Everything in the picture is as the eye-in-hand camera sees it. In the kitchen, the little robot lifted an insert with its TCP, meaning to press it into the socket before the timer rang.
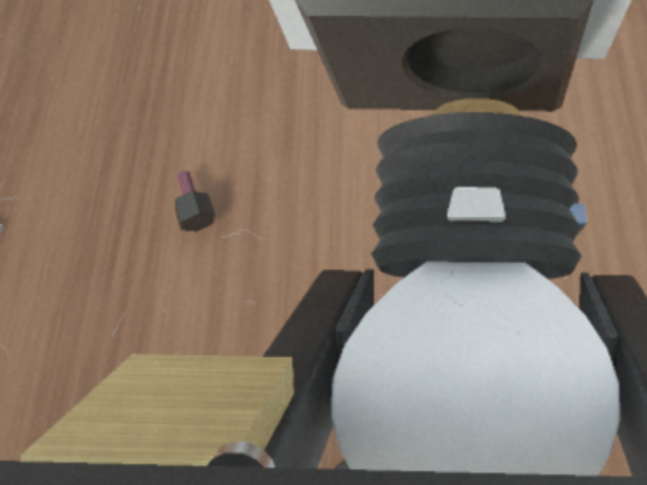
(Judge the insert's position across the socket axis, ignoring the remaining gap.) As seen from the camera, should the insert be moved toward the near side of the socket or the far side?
near

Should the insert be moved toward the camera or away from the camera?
toward the camera

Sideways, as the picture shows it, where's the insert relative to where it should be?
Too far right

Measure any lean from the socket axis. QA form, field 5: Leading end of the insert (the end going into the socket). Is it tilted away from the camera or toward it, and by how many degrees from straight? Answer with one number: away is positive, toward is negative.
-3°
